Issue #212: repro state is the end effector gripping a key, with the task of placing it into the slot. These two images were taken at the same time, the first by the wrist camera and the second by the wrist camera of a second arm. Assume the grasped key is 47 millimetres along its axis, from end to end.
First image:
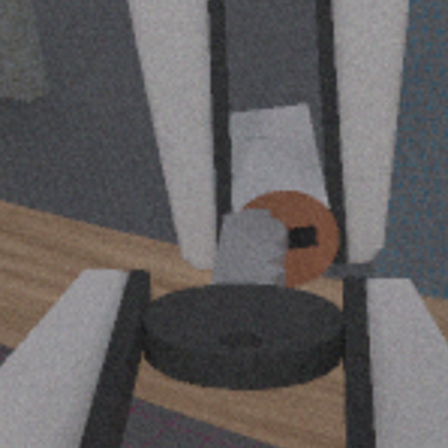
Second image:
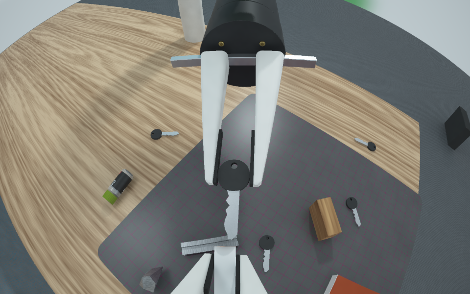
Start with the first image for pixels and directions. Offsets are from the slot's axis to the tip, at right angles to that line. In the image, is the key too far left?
Yes

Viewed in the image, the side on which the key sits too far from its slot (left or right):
Left

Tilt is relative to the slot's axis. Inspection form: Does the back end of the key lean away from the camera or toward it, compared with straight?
The back end leans 6.1° toward the camera.

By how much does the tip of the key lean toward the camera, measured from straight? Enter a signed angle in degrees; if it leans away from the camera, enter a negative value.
-6.1°

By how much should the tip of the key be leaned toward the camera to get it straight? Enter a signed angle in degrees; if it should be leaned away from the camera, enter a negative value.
6.1°

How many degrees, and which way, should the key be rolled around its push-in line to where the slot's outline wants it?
7.5° counterclockwise.

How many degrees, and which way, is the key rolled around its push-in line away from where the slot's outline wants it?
7.5° clockwise.

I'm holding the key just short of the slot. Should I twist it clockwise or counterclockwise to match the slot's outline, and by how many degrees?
Counterclockwise, 7.5 degrees.

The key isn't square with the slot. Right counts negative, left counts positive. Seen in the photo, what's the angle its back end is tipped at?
3.3°

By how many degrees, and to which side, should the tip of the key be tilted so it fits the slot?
3.3° to the left

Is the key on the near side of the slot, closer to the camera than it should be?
Yes

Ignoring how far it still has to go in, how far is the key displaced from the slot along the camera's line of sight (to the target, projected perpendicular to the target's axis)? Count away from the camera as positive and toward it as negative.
-5.1 mm
